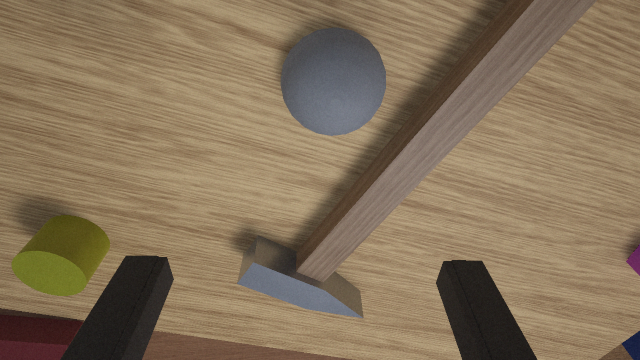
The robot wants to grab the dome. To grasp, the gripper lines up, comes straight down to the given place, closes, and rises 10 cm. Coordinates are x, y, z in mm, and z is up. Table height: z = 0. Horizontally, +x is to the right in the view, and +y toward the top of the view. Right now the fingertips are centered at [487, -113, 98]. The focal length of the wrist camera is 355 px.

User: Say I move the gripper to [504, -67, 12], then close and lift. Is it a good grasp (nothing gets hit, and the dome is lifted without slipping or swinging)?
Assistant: No.

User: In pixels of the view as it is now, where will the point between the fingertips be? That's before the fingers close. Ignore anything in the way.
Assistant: [347, 40]

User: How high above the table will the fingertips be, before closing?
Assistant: 12 mm
